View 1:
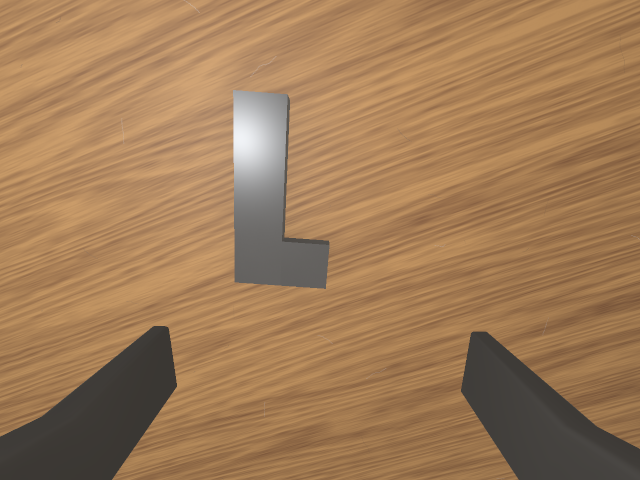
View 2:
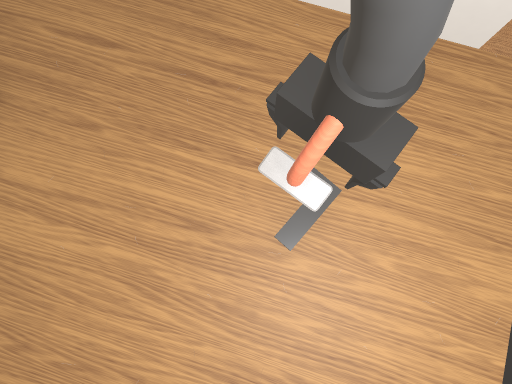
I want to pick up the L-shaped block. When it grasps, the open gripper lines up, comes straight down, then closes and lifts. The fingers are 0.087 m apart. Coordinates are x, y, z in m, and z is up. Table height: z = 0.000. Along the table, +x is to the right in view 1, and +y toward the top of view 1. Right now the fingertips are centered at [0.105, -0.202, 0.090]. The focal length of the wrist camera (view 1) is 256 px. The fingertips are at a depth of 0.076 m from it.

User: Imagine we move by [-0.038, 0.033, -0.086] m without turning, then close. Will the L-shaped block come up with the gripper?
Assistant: Yes.

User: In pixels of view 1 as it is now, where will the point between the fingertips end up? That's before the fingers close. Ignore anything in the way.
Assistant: [255, 212]

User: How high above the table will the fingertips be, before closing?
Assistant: 0.005 m

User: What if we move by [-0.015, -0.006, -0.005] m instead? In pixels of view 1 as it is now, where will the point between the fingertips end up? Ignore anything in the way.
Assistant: [272, 365]
